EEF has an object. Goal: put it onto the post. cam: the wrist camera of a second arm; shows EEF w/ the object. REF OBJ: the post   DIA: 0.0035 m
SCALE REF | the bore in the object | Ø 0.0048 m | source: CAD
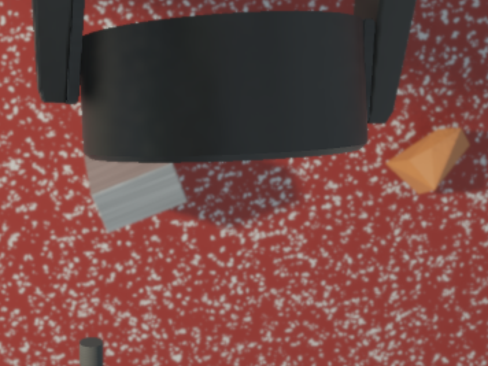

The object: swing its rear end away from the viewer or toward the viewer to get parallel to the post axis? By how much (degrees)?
Toward, 4 deg

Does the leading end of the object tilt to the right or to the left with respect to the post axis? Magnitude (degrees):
Right, 2 deg

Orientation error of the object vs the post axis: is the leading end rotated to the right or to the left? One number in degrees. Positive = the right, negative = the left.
2

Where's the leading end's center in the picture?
(219,151)

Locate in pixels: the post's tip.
(91,341)

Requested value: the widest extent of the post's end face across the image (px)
24 px

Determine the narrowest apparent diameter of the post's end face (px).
10 px

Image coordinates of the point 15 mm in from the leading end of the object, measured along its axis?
(215,45)

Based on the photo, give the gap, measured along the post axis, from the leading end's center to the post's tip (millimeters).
28 mm

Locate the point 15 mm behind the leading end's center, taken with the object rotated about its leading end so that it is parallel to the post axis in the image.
(219,44)

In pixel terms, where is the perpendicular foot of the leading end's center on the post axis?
(86,153)

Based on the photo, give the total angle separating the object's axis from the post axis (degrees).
4 deg
